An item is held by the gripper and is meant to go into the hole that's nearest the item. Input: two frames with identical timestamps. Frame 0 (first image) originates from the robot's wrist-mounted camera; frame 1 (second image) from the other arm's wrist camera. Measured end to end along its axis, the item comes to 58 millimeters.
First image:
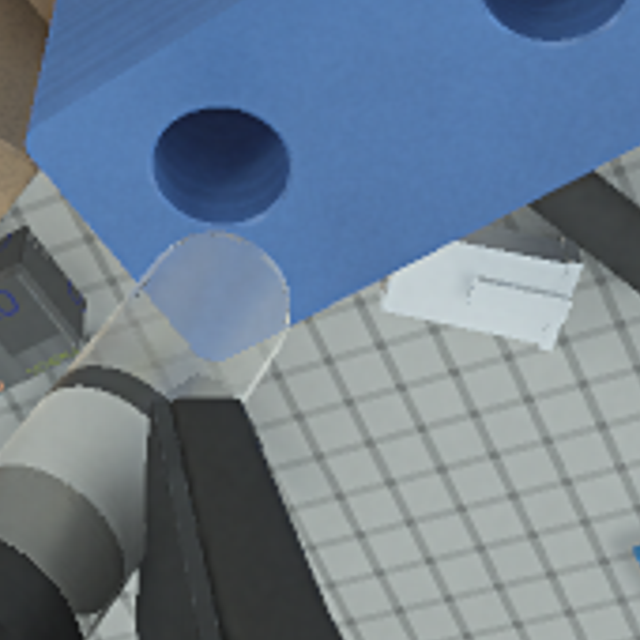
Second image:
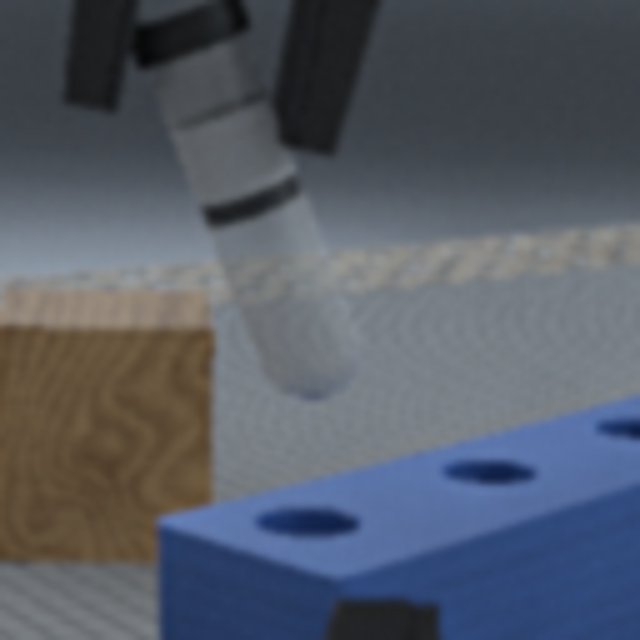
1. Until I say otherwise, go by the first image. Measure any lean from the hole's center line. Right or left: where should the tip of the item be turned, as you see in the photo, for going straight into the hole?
left

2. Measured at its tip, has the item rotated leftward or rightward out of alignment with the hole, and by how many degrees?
Rightward, 22°

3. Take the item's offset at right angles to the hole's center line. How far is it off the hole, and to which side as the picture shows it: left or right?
2 mm to the right

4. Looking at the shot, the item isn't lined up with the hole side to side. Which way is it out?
Right

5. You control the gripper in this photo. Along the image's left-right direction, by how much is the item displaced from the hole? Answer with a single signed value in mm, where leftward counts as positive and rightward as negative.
-2 mm
